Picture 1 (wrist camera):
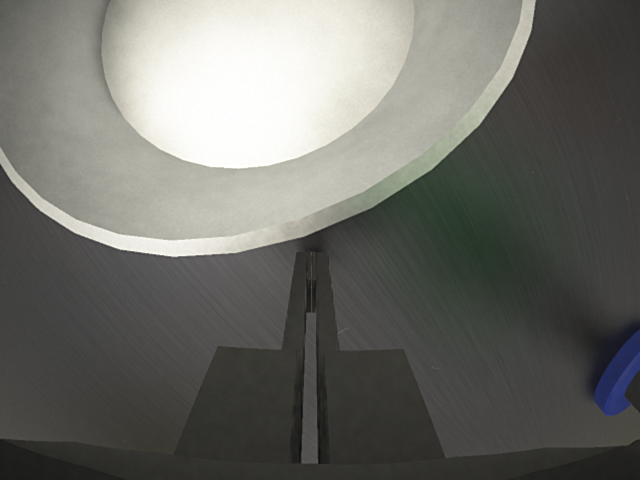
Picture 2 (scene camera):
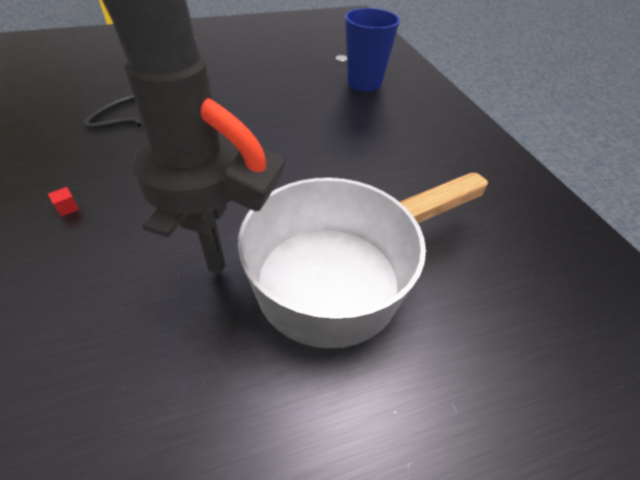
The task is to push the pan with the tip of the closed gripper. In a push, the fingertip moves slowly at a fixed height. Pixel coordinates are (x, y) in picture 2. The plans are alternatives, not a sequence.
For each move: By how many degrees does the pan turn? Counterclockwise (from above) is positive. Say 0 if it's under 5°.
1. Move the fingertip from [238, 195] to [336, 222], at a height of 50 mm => -19
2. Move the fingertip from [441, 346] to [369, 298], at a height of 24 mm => 0
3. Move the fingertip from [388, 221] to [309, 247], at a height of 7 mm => 32
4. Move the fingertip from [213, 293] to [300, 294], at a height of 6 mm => 10
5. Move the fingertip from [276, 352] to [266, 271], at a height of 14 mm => -33
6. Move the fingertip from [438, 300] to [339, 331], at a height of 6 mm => -34
